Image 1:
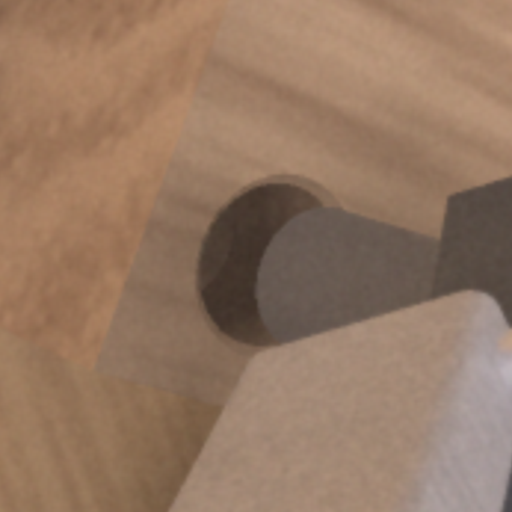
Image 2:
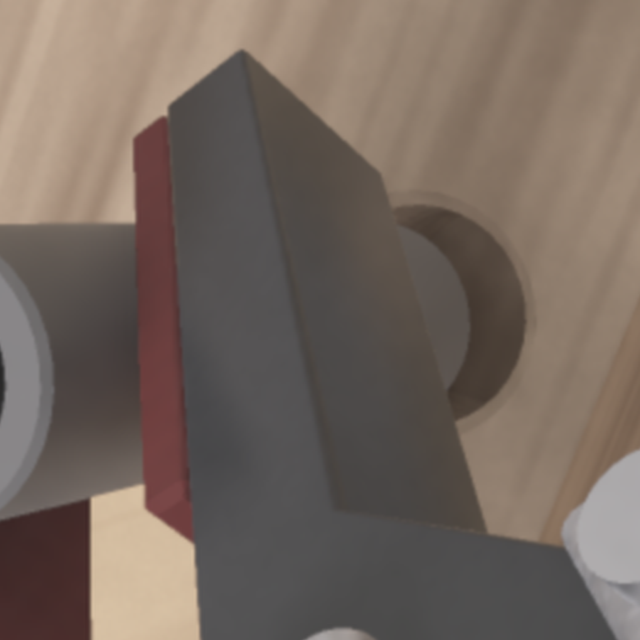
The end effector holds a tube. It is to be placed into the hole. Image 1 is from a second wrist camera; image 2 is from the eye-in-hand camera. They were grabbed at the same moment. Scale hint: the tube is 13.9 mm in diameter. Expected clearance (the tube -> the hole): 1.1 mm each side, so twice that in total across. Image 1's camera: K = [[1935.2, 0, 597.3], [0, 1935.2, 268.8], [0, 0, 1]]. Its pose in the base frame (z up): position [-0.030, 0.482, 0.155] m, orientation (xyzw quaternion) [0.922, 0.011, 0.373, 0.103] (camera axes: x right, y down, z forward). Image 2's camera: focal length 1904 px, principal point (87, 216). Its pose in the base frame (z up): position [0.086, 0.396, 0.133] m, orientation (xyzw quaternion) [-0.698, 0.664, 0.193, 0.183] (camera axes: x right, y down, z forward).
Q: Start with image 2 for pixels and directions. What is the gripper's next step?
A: It's lined up and straight, so push it straight in.
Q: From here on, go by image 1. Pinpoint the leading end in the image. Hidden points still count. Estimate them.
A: (319, 280)
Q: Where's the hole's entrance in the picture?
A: (277, 267)
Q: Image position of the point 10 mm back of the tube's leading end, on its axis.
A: (384, 302)
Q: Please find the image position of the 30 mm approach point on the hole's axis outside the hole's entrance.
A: (478, 336)
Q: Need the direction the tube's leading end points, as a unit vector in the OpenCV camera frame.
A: [-0.68, -0.20, 0.70]
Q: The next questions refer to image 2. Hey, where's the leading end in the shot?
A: (372, 322)
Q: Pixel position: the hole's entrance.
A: (412, 316)
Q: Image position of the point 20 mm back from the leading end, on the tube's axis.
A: (243, 338)
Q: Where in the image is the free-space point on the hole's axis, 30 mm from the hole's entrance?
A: (223, 339)
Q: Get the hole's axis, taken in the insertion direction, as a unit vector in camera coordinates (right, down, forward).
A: [0.51, 0.00, 0.86]
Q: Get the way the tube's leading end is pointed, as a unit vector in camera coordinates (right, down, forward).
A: [0.51, 0.00, 0.86]
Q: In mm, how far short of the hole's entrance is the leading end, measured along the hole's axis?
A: 7.0 mm
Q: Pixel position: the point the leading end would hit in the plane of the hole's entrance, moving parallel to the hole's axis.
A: (410, 317)
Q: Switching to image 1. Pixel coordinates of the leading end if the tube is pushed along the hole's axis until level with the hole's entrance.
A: (276, 265)
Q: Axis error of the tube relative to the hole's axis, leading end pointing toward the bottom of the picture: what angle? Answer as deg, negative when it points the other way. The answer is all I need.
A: 0
